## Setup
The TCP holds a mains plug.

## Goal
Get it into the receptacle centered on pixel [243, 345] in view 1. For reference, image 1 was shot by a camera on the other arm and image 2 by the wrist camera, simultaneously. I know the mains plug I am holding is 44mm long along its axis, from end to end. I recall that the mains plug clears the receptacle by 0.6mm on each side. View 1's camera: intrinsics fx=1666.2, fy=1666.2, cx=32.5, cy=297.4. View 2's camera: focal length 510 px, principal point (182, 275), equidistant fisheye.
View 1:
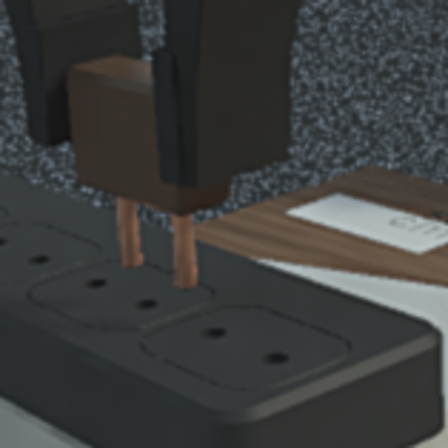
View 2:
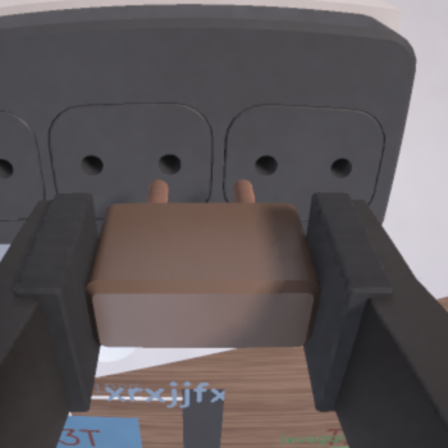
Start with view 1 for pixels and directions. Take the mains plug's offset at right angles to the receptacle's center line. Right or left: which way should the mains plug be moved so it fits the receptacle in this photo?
right

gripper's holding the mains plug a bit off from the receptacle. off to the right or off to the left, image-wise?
to the left

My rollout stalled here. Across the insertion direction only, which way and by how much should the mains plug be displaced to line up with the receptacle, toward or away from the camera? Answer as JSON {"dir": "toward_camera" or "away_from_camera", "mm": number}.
{"dir": "toward_camera", "mm": 19.6}

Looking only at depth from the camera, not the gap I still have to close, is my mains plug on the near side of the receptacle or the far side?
It's on the far side.

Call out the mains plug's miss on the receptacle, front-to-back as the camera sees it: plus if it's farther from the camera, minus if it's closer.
+19.6 mm
